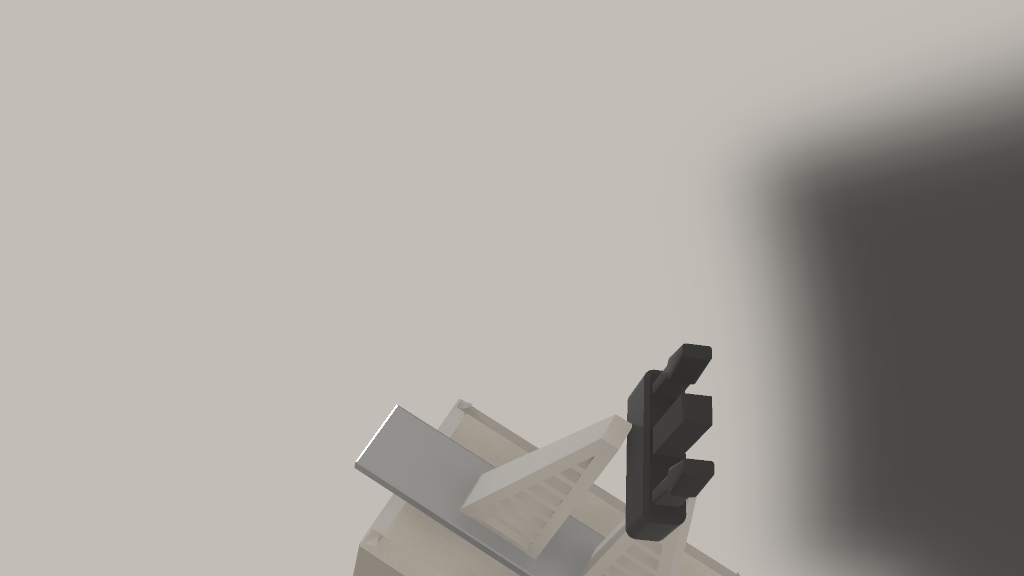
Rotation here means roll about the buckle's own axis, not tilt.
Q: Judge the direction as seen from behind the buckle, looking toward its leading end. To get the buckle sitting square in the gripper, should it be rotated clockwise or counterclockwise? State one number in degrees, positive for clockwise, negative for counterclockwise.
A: -28
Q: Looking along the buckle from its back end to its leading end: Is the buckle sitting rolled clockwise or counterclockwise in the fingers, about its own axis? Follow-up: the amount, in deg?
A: 28 degrees clockwise
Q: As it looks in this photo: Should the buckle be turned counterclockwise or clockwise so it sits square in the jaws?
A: Clockwise
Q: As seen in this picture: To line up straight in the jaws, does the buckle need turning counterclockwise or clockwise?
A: Clockwise
